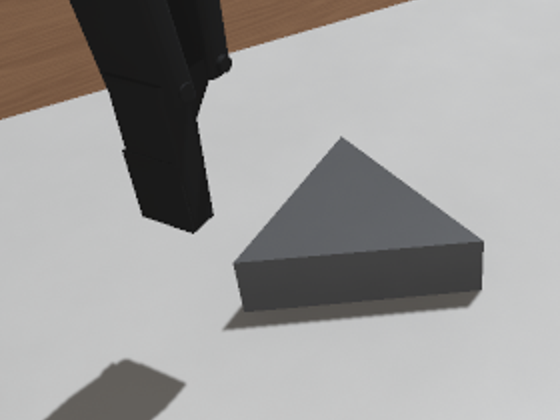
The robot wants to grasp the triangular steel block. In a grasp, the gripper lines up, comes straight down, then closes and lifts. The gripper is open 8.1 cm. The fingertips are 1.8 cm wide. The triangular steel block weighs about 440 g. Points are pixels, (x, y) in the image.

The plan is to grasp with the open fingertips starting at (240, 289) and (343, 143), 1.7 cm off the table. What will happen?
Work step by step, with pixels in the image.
Way in: clear.
The fingers overlap it by 0.5 cm from their tips.
Width at the pads: 7.2 cm
Once gripped, the pads press on it head-on.
Weight: about 440 g
Center of mass: (355, 232), 2.0 cm horizontally from the middle of where it's gripped
The pads can hold that.
Answer: It's held firmly, and lifts cleanly.
